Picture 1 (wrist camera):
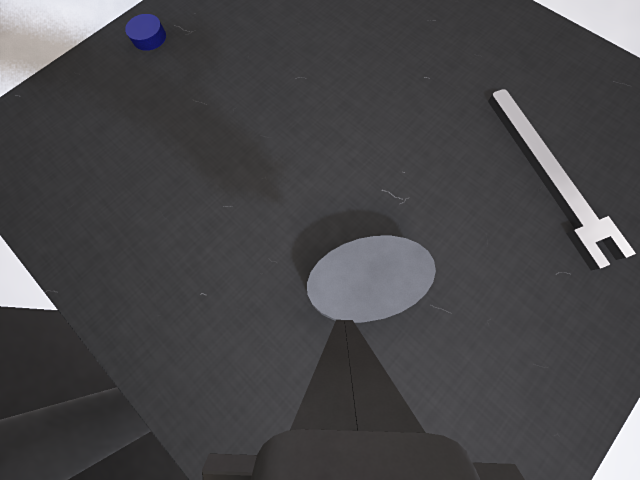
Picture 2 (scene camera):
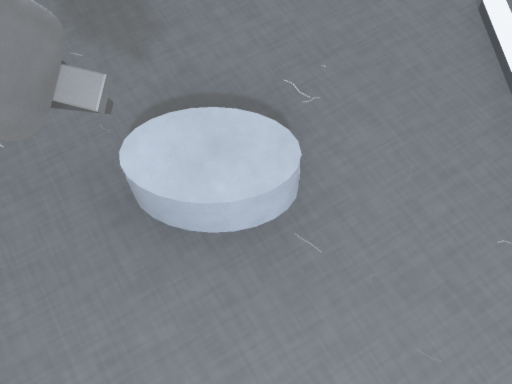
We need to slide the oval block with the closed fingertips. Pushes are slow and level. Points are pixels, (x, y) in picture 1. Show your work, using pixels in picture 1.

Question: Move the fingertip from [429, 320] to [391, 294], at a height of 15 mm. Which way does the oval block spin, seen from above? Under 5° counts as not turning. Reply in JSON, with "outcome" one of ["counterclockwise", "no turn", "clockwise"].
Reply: Center of mass: [368, 280]
Looking along the push, its line passes 4 mm right of the center of mass.
That leaves almost no lever to turn it.
Answer: {"outcome": "no turn"}
